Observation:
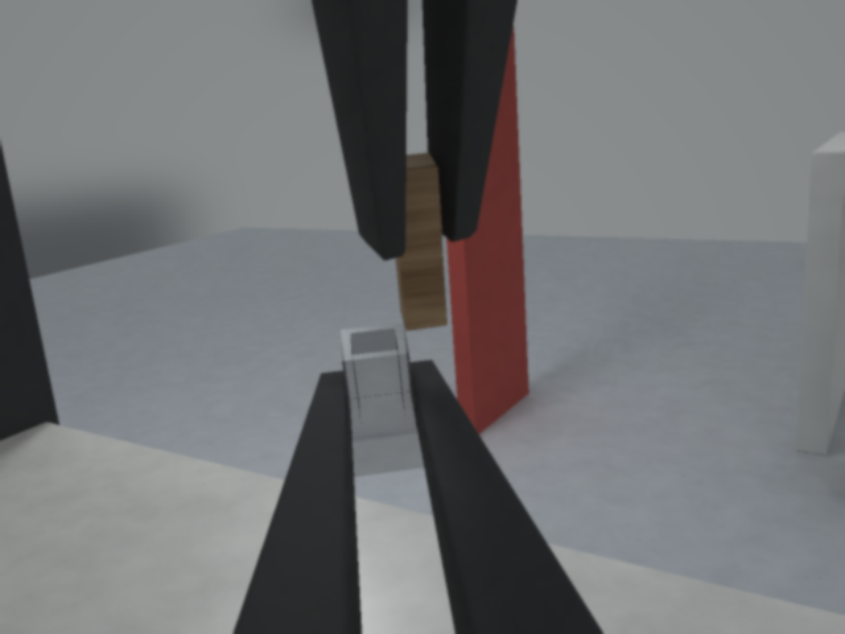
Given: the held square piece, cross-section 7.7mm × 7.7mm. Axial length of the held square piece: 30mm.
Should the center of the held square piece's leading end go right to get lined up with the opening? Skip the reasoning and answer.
No

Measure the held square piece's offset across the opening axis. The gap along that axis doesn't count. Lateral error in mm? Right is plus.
9 mm

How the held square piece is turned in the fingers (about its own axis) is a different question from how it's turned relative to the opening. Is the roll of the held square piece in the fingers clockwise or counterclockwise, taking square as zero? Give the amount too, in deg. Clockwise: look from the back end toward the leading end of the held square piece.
19° clockwise

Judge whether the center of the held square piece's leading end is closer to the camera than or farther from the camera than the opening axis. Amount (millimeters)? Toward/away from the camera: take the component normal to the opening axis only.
5 mm farther

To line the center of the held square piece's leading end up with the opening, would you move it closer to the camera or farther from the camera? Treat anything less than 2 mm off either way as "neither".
Closer

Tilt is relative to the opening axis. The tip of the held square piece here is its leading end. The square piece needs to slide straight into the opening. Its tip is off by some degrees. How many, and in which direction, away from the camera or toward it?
2 degrees, away from the camera.

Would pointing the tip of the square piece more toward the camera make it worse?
No
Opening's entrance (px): [373, 341]
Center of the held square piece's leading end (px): [423, 319]
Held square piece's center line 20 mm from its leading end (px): [415, 218]
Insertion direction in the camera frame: [0.08, 0.89, 0.45]
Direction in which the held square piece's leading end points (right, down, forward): [0.07, 0.87, 0.48]
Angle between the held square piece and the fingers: 6°

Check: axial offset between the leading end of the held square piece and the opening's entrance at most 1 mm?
Yes
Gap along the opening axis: 1 mm
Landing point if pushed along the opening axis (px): [423, 322]
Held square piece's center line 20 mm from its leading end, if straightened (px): [414, 217]
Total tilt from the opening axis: 2°
